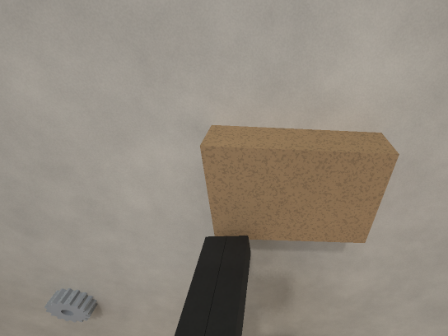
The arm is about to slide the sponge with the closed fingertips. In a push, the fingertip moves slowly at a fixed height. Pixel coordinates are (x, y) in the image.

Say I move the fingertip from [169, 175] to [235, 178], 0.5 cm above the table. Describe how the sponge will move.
It slides along with almost no turn.
